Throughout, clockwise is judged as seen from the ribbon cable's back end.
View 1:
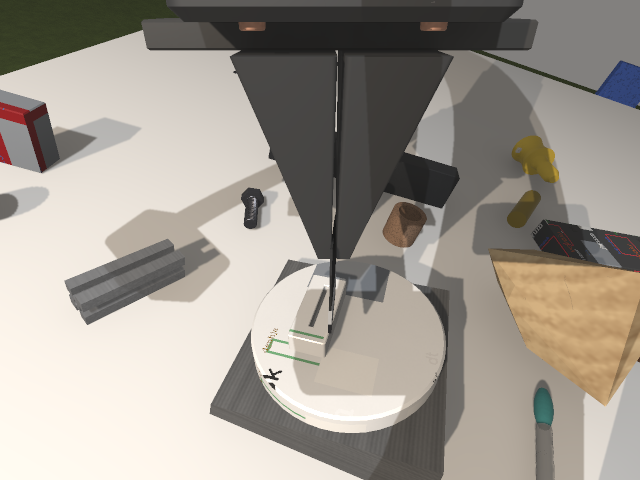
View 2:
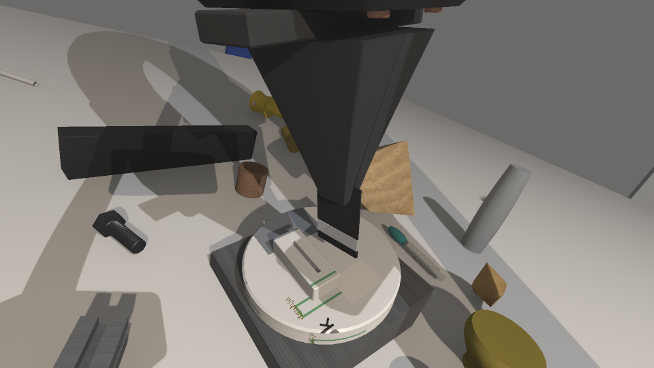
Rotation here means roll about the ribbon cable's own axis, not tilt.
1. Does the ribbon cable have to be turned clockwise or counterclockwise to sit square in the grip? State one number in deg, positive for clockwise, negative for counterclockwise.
-6
